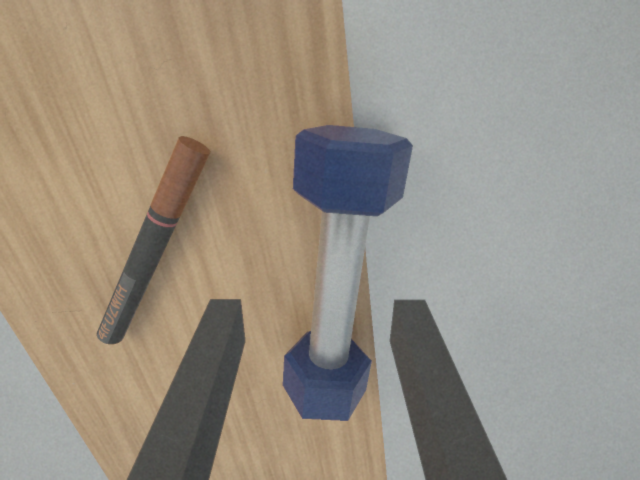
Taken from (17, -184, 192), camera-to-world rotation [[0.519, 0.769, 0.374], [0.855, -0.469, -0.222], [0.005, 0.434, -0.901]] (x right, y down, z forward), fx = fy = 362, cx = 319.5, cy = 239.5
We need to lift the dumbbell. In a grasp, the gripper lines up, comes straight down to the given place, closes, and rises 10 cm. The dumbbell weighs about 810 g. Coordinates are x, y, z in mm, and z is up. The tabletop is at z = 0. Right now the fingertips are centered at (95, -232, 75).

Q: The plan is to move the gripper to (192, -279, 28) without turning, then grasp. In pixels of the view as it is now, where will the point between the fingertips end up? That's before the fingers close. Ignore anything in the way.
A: (333, 407)

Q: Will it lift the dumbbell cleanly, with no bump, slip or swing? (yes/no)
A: no
